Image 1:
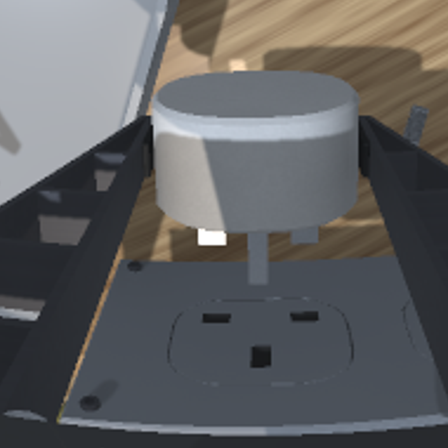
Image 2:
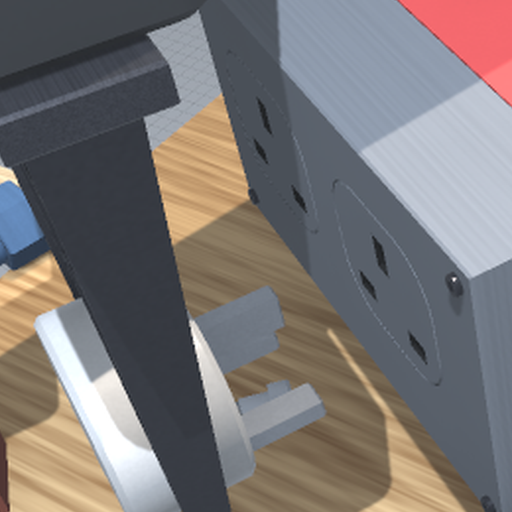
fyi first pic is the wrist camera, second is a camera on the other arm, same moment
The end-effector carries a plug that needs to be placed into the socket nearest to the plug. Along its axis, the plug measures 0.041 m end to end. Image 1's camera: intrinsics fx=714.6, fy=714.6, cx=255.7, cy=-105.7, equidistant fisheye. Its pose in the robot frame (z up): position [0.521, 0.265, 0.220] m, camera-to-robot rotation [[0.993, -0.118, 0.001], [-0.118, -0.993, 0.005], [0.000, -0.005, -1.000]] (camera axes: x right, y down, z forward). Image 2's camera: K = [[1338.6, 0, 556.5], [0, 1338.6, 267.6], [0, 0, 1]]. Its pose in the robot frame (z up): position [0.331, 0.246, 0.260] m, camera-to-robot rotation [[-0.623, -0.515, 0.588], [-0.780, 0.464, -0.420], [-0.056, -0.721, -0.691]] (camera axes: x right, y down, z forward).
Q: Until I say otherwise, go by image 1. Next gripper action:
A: It's lined up and straight, so guide it straight in.
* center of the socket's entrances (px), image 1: (260, 338)
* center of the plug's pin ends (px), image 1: (258, 261)
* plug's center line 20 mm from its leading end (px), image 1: (256, 182)
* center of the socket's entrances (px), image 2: (385, 283)
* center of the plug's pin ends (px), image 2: (285, 331)
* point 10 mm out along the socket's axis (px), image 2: (341, 304)
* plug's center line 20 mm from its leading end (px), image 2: (190, 376)
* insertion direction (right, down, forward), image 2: [0.84, -0.41, 0.36]
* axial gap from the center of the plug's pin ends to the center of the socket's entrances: 22.3 mm
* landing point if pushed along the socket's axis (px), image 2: (386, 284)
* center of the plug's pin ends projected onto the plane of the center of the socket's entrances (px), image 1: (259, 338)
